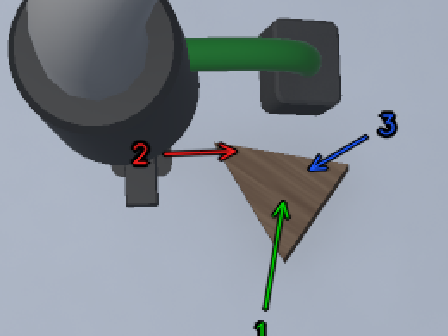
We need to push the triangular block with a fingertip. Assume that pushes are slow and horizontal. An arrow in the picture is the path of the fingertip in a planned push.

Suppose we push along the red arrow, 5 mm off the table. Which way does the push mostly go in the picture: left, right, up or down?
right

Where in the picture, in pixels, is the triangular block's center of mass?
[282, 191]

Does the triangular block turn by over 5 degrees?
Yes
